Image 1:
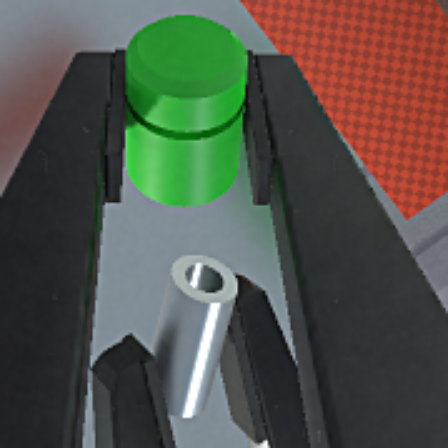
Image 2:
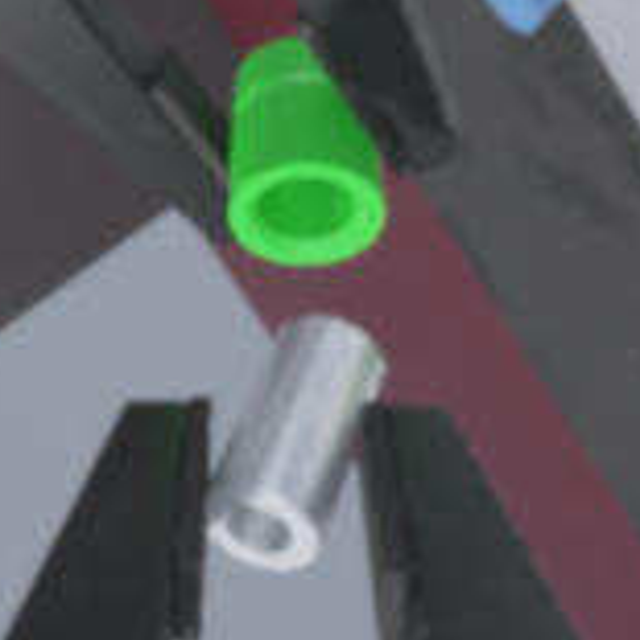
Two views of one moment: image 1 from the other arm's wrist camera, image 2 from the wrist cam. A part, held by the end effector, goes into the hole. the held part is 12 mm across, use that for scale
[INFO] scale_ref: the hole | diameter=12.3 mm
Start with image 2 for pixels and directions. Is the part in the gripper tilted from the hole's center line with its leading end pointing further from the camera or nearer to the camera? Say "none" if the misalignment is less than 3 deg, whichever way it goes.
further
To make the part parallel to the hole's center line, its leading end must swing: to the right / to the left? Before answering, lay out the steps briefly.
Leading end at (329, 357)
20 mm back along its center line: (268, 504)
If it were straight, that would be at (334, 530)
The difference has a component of 64.8 px to the left
At about 10.42 px/mm, that's 64.8 / 10.42 = 6.2 mm
Its rear end leans asin(6.2 / 20) = 18° that way, so its leading end points to the right
Answer: left
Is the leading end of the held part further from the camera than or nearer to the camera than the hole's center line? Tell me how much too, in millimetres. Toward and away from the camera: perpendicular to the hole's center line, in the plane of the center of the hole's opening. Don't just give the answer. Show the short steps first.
Image 2: leading end at (329, 357), hole at (306, 215)
Image 1: leading end at (204, 278), hole at (182, 160)
Let g be the gap along the axis, d the offset away from image 2's camera, and s the offset to the right in image 2
s ≈ 2.2 mm
In image 2 it looks 15.2 mm out along the axis: 0.76 g + 0.65 d - 0.01 s = 15.2
In image 1 it looks 19.2 mm out along the axis: 0.68 g - 0.62 d - 0.39 s = 19.2
Solving: g = 24.6 mm, d = -5.4 mm
Answer: nearer, 5.4 mm
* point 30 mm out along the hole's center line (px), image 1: (177, 279)
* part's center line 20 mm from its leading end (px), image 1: (179, 375)
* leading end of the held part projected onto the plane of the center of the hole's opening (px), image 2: (323, 185)
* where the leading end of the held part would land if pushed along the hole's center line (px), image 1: (211, 178)
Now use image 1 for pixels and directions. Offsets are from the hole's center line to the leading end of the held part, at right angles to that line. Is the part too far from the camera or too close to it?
Too close to the camera, by 3.3 mm.
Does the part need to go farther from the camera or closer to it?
Farther from the camera, by 3.3 mm.
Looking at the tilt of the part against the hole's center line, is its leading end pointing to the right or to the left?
right
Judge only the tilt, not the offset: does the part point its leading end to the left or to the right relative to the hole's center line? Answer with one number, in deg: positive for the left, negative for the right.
-10
